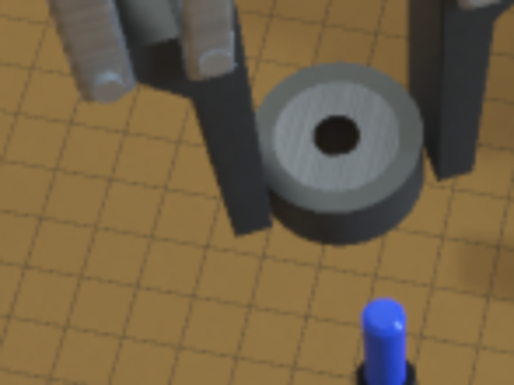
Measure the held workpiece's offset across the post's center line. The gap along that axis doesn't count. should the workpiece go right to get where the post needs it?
yes

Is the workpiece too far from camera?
Yes

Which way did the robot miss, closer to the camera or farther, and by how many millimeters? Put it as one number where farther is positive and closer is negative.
+26 mm

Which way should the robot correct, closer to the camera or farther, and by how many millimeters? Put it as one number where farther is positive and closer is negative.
-26 mm
